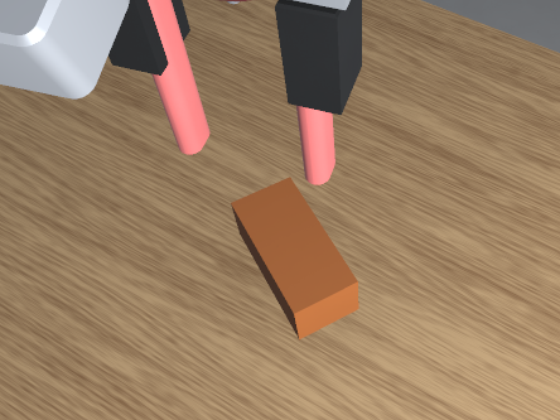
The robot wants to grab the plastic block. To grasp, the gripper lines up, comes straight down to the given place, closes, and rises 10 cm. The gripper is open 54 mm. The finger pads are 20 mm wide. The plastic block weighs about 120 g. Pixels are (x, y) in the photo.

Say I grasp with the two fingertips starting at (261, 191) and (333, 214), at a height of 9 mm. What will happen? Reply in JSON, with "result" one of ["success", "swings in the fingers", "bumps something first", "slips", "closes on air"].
{"result": "slips"}
